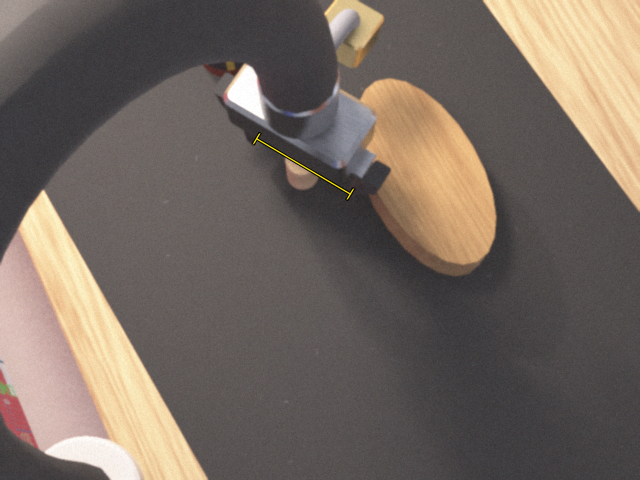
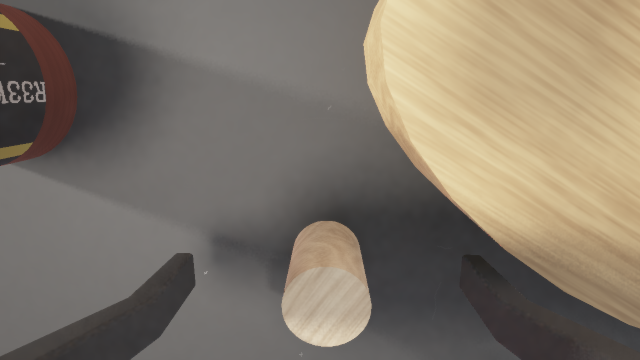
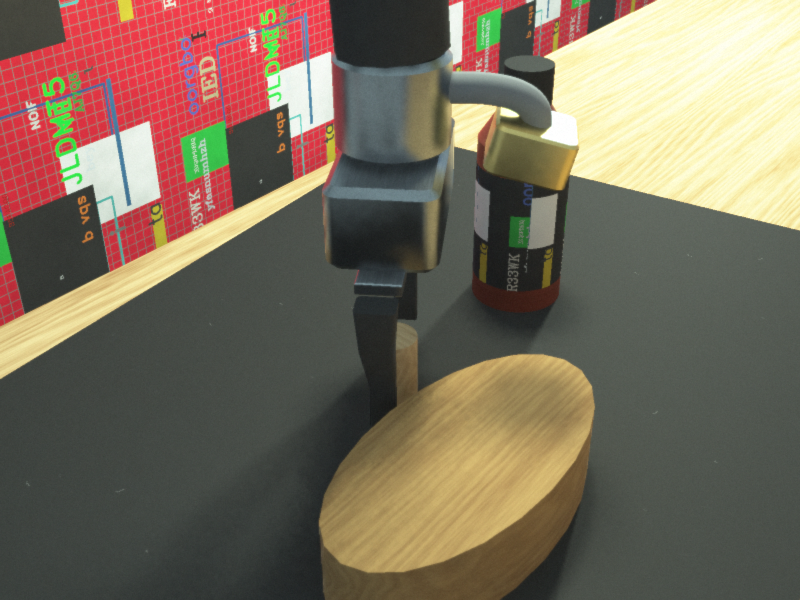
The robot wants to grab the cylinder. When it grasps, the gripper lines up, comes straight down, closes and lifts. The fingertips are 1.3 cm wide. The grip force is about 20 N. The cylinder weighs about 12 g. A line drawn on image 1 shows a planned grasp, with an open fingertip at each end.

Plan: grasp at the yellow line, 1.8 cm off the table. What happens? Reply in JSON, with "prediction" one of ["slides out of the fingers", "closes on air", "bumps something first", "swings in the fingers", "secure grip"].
{"prediction": "secure grip"}

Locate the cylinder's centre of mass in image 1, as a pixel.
(302, 167)
